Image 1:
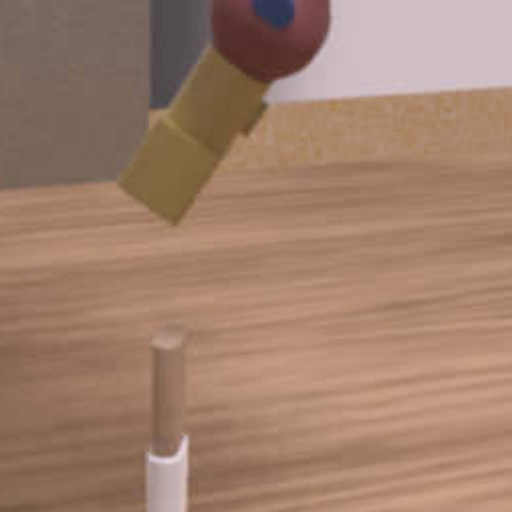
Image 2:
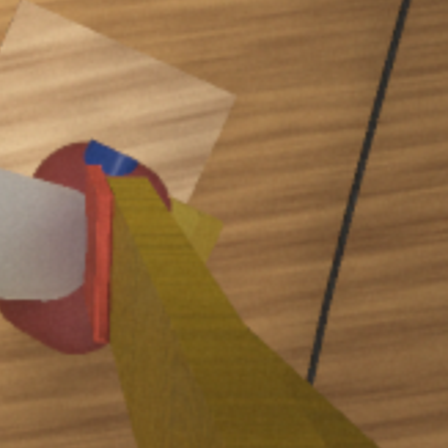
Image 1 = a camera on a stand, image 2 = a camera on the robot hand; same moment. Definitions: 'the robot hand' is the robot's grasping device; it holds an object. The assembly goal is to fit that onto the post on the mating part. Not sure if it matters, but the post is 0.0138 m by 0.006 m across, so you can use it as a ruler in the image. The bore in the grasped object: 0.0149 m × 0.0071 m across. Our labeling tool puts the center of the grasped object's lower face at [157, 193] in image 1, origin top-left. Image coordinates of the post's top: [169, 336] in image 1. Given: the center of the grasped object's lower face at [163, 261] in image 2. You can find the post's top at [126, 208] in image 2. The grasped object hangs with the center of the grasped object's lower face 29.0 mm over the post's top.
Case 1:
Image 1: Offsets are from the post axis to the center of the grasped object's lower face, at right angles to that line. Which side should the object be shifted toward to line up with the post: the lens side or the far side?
the lens side
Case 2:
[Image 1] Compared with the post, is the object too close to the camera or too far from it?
Too far
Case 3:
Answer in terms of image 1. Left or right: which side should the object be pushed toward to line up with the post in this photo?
right
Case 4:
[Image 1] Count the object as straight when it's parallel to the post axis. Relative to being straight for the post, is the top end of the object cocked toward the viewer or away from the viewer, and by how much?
Toward the viewer, 6.5°
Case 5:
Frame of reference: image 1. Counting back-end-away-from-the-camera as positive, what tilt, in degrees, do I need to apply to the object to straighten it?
6.5 degrees
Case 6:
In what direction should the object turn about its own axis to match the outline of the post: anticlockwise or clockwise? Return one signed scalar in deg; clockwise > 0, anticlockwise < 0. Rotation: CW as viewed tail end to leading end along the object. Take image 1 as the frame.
-1.1
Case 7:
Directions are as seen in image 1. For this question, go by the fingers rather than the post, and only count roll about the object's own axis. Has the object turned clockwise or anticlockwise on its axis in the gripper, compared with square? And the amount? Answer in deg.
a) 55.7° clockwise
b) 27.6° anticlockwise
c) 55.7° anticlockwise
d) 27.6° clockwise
d
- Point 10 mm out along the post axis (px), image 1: [170, 291]
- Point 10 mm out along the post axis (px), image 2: [135, 214]
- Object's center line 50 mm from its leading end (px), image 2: [51, 243]
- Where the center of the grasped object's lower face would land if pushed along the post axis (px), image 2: [134, 236]
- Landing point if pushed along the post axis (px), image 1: [156, 326]
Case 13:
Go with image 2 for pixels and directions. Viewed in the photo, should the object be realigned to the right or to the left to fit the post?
Left
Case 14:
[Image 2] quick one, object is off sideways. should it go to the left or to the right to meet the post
to the left
